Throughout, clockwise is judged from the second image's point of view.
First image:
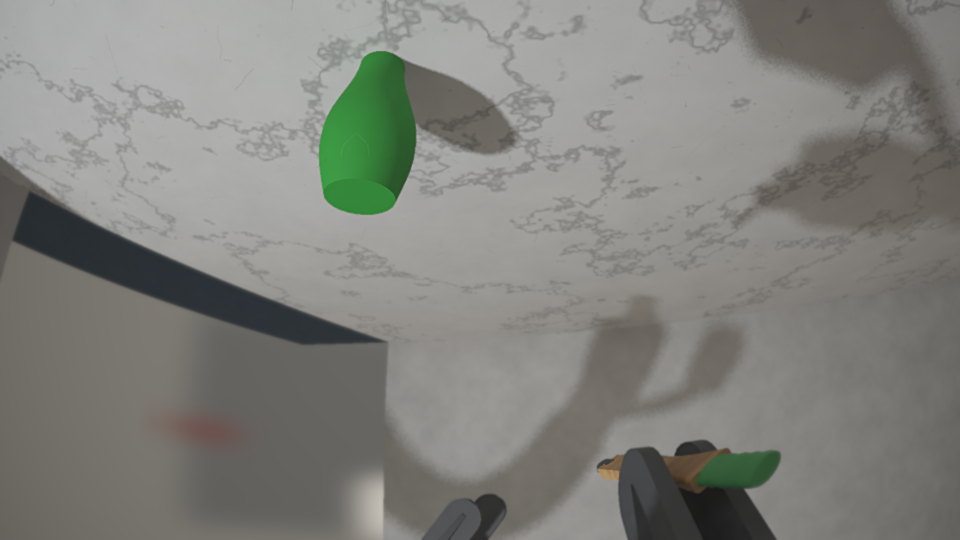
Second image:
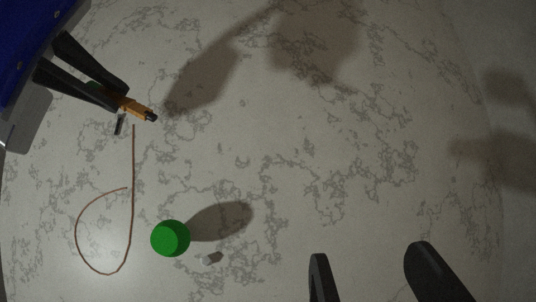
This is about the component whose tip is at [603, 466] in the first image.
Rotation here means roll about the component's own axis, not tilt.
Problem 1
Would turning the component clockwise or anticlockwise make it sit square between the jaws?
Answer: Anticlockwise
